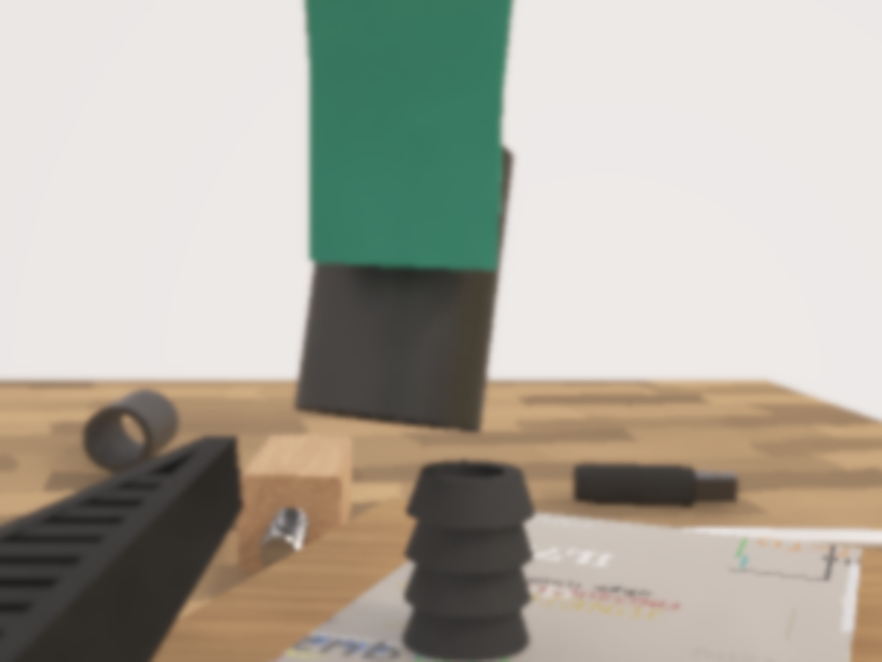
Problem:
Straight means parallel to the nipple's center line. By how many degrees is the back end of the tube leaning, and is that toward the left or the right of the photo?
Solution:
5°, toward the right.

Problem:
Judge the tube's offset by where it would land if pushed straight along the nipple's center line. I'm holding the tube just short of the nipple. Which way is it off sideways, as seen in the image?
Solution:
Left.

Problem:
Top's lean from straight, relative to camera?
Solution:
13° away from the camera.

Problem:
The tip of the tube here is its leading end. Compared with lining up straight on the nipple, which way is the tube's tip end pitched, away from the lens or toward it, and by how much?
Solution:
Toward the lens, 13°
